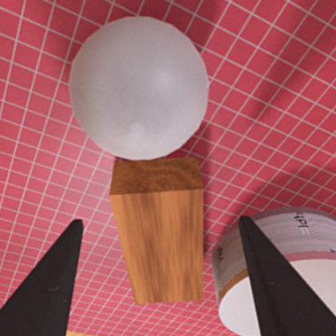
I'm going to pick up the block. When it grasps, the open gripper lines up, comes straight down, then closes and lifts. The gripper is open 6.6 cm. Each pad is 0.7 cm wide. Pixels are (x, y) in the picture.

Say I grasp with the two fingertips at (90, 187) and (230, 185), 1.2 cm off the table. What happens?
It's held firmly, and lifts cleanly.
